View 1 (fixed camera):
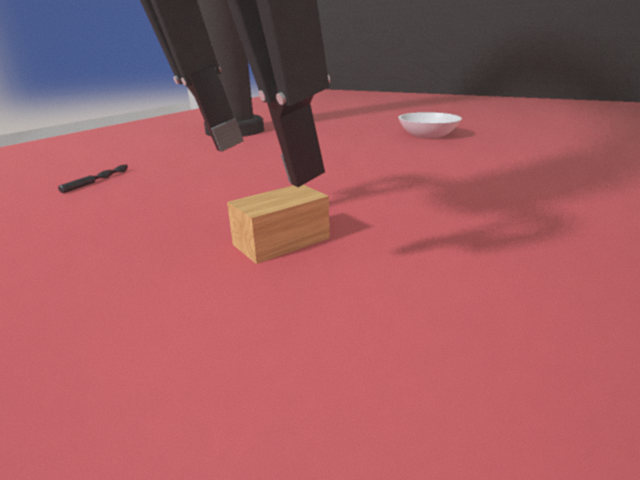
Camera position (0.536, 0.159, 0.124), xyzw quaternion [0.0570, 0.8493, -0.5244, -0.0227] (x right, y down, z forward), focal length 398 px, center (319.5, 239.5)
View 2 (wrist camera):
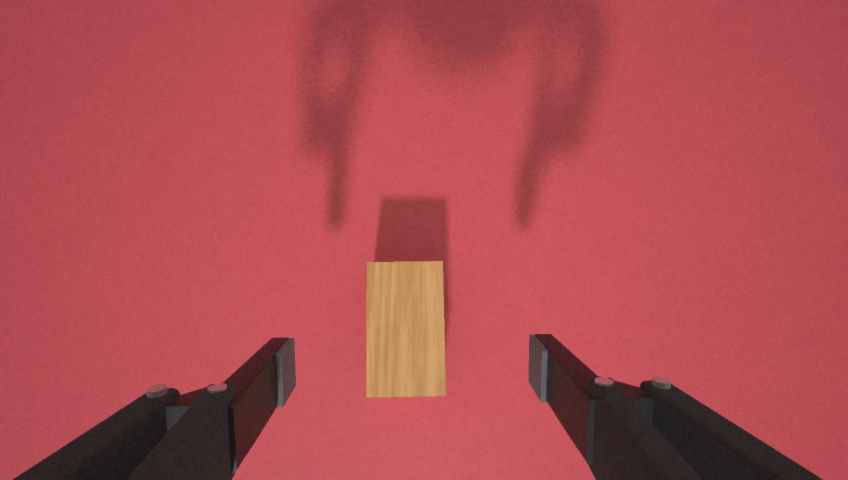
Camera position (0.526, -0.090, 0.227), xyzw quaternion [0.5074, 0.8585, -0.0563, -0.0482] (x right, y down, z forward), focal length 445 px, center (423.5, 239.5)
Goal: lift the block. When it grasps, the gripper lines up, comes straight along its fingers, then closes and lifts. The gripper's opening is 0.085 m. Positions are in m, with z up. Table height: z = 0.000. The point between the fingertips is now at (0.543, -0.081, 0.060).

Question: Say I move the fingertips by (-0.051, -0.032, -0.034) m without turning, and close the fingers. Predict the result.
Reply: The fingers miss it, and close on air.

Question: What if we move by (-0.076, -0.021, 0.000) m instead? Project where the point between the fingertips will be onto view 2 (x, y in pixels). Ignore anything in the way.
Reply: (460, 158)

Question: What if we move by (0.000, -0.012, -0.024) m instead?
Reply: (388, 339)

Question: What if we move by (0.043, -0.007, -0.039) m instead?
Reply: (351, 431)

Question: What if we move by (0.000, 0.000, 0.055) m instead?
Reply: (413, 387)
